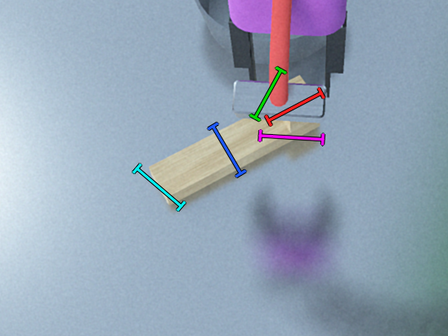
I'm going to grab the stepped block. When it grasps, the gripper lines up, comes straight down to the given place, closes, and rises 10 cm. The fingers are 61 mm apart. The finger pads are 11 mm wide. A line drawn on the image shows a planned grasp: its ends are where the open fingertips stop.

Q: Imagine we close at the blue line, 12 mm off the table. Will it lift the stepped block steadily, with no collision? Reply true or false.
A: true
